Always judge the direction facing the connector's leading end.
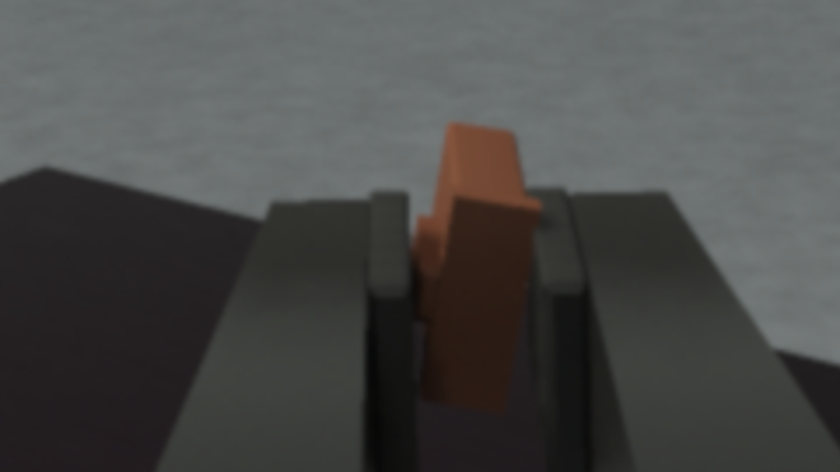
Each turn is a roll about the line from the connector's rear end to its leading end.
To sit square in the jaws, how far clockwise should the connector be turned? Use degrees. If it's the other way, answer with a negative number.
11
